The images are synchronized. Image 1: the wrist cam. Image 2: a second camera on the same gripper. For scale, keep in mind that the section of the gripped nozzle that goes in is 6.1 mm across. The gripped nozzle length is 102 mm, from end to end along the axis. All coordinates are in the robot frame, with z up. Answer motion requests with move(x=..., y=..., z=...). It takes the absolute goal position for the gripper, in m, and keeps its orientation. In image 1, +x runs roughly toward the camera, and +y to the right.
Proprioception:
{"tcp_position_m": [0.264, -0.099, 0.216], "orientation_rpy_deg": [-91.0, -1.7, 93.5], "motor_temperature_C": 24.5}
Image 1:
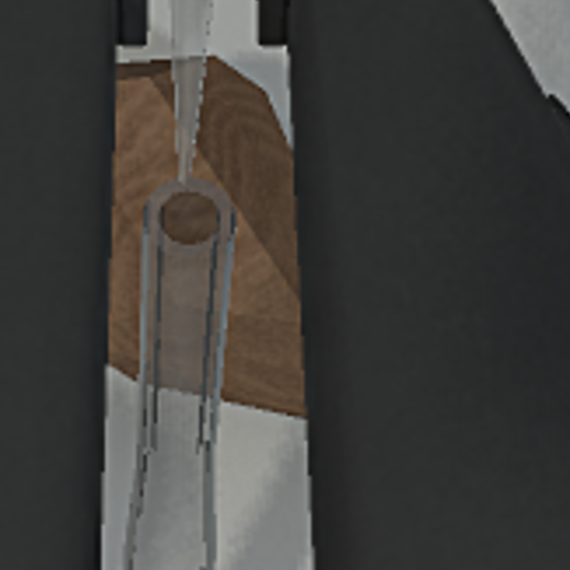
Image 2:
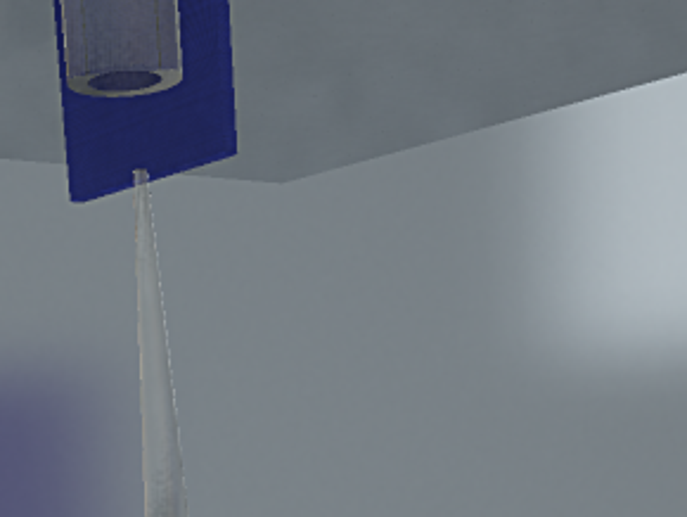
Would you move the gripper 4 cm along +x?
move(x=0.304, y=-0.099, z=0.216)
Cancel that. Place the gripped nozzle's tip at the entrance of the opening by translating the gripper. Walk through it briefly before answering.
Now at [0.264, -0.099, 0.216]
Move by [0.000, 0.001, -0.007]
x: 0.264 + 0.000 = 0.264
y: -0.099 + 0.001 = -0.098
z: 0.216 - 0.007 = 0.209
Answer: move(x=0.264, y=-0.098, z=0.209)
